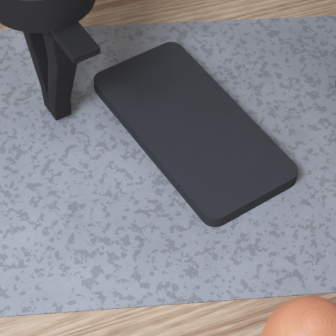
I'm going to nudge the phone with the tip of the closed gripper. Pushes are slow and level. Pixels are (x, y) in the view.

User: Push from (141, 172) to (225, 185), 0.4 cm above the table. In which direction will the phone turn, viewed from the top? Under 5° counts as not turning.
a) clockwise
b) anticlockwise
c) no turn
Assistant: b
